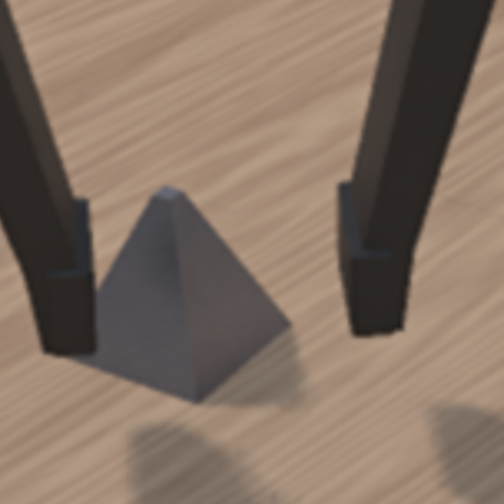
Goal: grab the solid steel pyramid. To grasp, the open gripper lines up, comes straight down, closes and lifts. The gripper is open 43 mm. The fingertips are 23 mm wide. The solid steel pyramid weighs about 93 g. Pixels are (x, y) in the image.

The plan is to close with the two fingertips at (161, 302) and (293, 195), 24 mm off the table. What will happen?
It's held firmly, and lifts cleanly.
